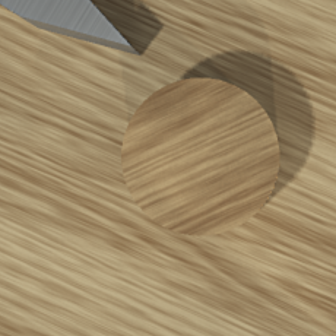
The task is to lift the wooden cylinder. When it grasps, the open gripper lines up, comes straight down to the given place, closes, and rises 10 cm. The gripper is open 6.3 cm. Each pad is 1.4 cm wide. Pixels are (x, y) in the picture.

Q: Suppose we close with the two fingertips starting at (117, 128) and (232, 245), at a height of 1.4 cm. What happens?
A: It's held firmly, and lifts cleanly.
